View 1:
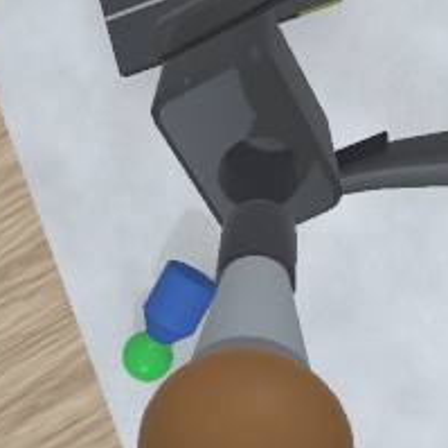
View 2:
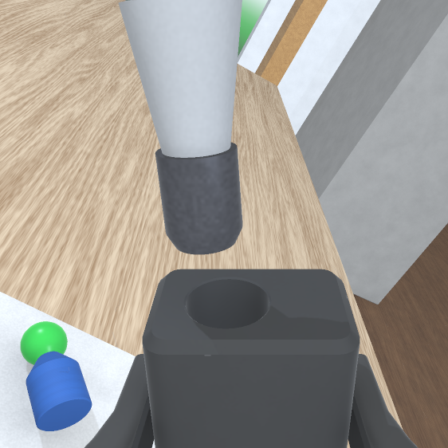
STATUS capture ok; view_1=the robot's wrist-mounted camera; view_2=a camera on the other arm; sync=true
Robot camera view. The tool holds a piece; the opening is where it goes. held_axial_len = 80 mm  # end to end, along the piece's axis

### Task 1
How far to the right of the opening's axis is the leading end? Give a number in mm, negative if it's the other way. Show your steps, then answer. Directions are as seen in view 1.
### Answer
Leading end at [259, 224], opening at [259, 175]
Gap along the axis ≈ 10.2 mm
Pushed straight in, it lands at [258, 195]
Its miss has a component of 1.4 px to the left
Scale that way ≈ 5.7 px/mm
Offset = 1.4 / 5.7 = 0.2 mm
Answer: -0.2
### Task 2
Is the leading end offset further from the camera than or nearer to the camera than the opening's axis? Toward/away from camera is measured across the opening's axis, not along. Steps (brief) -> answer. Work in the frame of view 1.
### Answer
View 1: leading end at [259, 224], opening at [259, 175]
View 2: leading end at [205, 241], opening at [227, 300]
Let g be the gap along the axis, d the offset away from view 1's camera, and s the offset to the right in view 1
s ≈ -0.2 mm
In view 1 it looks 8.1 mm out along the axis: 0.45 g + 0.89 d = 8.1
In view 2 it looks 9.6 mm out along the axis: 0.81 g + 0.29 d - 0.5 s = 9.6
Solving: g = 10.3 mm, d = 3.9 mm
Answer: Further
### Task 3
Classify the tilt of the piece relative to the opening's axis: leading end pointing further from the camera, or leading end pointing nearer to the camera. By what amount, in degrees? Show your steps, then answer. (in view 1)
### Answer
If it were straight, the piece would be seen about 30° from end-on
It's seen about 36° from end-on
Its tail end leans 36 - 30 = 6° further from the camera, so its leading end points nearer to the camera
Answer: Nearer, 6 degrees
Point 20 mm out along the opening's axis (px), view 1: [261, 233]
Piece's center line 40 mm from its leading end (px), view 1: [247, 406]
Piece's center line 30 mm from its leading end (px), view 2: [185, 46]
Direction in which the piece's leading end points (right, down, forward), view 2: [0.06, 0.93, 0.36]
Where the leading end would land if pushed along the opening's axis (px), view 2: [208, 293]
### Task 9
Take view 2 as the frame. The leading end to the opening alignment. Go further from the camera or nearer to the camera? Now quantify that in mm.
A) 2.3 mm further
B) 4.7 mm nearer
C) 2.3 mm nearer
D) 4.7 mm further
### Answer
C
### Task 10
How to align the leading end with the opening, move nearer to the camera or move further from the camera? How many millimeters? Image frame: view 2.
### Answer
Nearer, 2.3 mm
